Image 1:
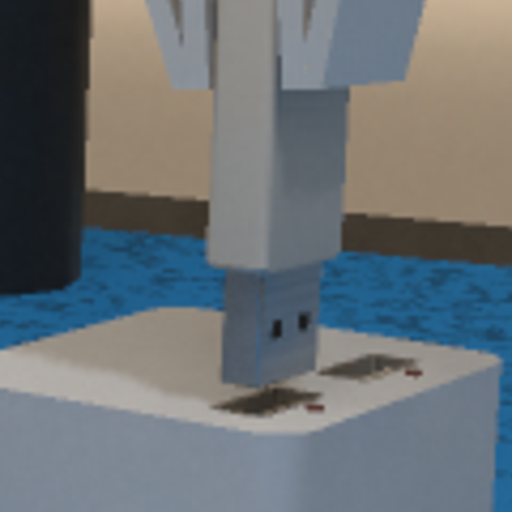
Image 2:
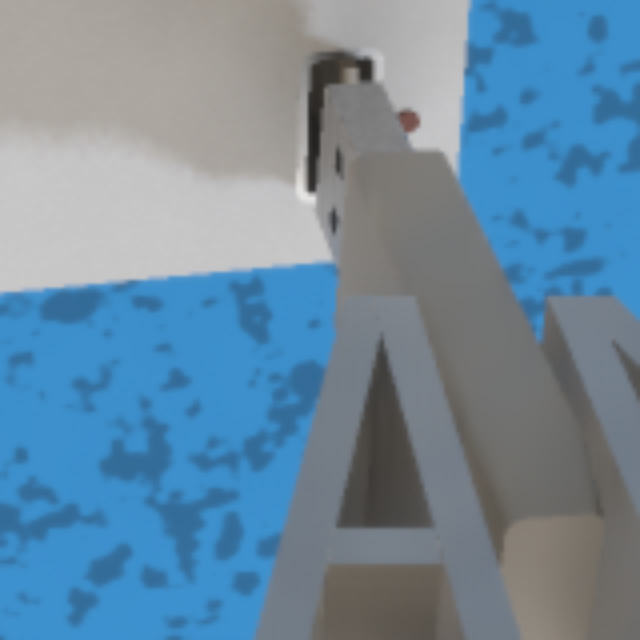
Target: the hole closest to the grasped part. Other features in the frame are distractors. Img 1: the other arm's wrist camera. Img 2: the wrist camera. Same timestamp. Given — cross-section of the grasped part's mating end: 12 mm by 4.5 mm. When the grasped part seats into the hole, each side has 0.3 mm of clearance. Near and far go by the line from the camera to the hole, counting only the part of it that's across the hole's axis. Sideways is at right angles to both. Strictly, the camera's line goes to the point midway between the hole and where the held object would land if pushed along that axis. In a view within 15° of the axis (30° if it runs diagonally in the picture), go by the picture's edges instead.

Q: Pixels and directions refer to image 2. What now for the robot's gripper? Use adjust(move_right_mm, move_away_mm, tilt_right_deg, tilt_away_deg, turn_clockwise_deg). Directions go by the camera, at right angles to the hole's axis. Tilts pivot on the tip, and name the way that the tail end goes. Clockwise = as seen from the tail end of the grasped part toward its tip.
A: adjust(0.1, -0.2, 0, 0, -2)
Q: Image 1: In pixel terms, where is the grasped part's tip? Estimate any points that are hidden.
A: (268, 377)
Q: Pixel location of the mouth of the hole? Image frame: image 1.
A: (268, 402)
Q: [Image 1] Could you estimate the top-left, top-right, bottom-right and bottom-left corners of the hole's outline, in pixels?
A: (216, 408), (275, 388), (318, 395), (259, 416)
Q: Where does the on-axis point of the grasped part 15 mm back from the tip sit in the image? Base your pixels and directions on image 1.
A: (275, 232)
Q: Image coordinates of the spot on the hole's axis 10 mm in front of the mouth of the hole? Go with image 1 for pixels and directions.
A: (272, 305)
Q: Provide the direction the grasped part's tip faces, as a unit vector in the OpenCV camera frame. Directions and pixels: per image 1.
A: [-0.04, 0.99, 0.16]
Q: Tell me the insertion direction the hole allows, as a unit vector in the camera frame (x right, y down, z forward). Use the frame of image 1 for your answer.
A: [-0.04, 0.99, 0.16]
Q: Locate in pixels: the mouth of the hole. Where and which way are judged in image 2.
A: (339, 126)
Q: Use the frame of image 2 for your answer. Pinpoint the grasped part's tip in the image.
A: (347, 147)
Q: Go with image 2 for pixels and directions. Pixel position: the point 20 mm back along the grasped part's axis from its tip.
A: (417, 309)
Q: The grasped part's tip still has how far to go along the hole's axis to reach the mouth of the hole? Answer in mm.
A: 3 mm
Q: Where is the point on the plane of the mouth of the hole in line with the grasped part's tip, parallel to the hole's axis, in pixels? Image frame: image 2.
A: (339, 128)
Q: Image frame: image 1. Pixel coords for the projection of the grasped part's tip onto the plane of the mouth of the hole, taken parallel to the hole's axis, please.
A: (267, 402)
